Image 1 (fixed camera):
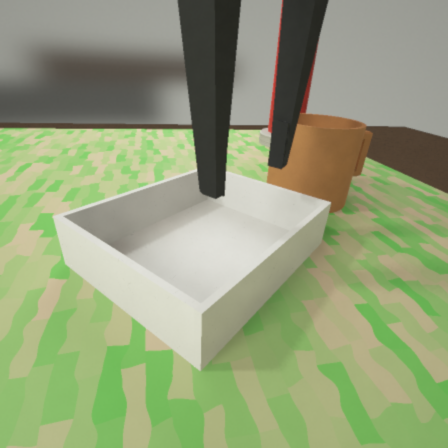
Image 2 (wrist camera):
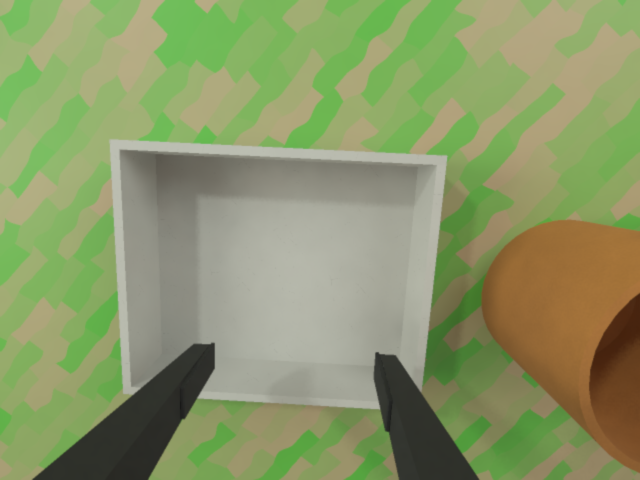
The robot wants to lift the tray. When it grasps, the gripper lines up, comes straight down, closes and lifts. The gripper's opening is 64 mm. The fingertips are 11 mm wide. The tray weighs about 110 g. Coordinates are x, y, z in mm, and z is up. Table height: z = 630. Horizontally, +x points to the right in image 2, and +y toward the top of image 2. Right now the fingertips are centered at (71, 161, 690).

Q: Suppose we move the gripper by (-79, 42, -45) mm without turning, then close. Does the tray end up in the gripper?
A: Yes

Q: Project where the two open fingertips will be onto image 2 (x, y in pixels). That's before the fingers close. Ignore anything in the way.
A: (84, 234) and (208, 240)

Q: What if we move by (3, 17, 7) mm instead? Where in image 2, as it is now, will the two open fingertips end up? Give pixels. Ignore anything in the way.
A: (216, 322) and (386, 331)

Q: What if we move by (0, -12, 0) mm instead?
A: (216, 381) and (373, 390)

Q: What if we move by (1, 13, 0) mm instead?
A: (214, 325) and (376, 334)

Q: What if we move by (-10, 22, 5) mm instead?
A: (181, 308) and (350, 317)

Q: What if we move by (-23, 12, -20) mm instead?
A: (176, 308) and (317, 316)

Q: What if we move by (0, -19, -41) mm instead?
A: (241, 350) and (363, 357)

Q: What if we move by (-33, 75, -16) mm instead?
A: (138, 166) and (293, 174)
